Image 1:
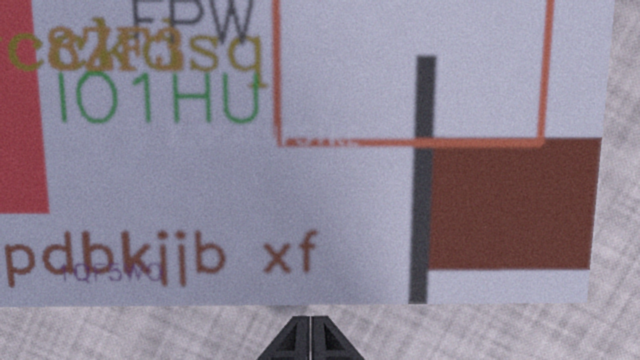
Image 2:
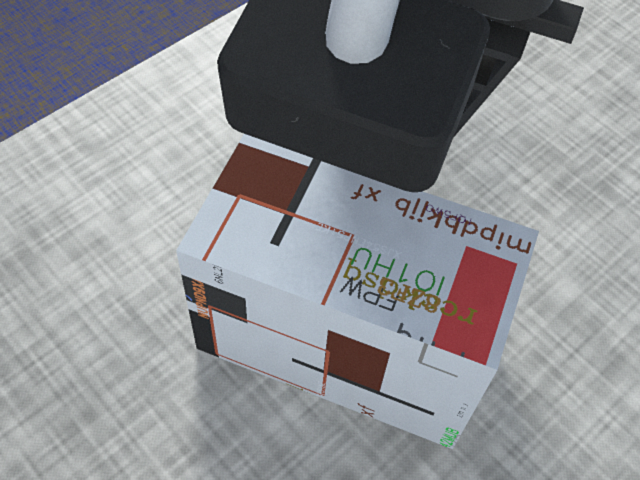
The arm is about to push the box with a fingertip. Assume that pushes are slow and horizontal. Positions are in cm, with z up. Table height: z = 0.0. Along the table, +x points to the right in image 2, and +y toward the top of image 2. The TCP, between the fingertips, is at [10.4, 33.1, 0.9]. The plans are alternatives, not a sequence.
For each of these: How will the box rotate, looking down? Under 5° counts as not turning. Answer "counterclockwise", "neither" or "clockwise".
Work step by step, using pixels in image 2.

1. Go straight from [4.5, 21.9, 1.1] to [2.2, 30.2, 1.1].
Center of mass: [352, 295]
Path: [226, 454] to [180, 245]
Looking along the push, its line passes 5.4 cm left of the center of mass.
Pushing on the left turns it clockwise.
Answer: clockwise

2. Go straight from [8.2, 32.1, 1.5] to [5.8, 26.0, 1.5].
Center of mass: [352, 295]
Path: [333, 202] to [268, 338]
Looking along the push, its line passes 2.4 cm right of the center of mass.
Pushing on the right turns it counterclockwise.
Answer: counterclockwise

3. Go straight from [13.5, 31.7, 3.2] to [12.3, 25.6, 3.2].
Center of mass: [352, 295]
Path: [471, 188] to [457, 333]
Looking along the push, its line passes 3.8 cm left of the center of mass.
Pushing on the left turns it clockwise.
Answer: clockwise
